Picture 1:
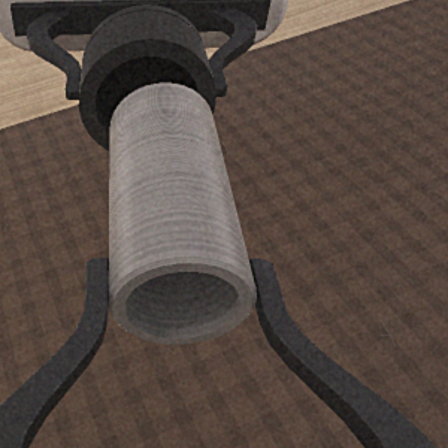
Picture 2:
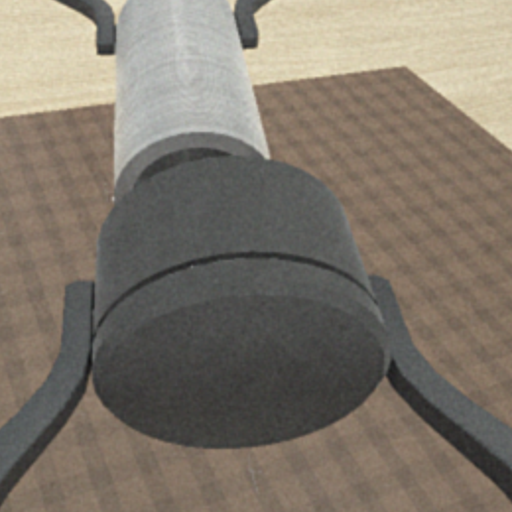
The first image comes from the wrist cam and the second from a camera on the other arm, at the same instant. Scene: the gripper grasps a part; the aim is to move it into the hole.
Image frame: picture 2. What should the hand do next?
Shift the part 4.4 mm to the right and 1.5 mm away from the viewer. Then slide it straight in.
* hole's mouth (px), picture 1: (147, 105)
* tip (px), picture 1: (161, 129)
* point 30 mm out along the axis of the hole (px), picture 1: (150, 150)
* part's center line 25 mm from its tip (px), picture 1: (166, 171)
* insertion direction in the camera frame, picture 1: [0.01, -0.72, 0.69]
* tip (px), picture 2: (194, 197)
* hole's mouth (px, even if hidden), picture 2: (221, 254)
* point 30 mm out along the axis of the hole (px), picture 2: (208, 168)
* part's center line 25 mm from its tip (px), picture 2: (187, 135)
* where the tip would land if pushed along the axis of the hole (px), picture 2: (201, 252)
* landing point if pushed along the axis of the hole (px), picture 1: (158, 103)
